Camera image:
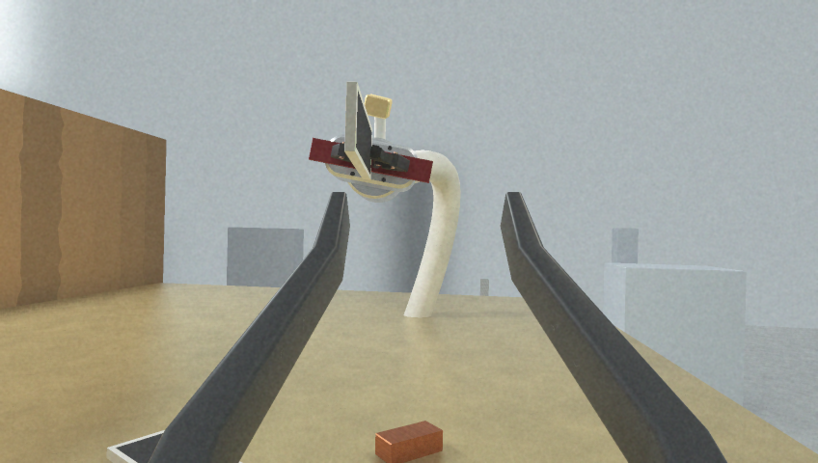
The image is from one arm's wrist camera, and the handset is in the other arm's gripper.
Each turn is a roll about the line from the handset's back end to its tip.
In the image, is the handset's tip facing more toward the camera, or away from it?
toward
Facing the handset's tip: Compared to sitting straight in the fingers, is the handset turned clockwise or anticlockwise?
anticlockwise
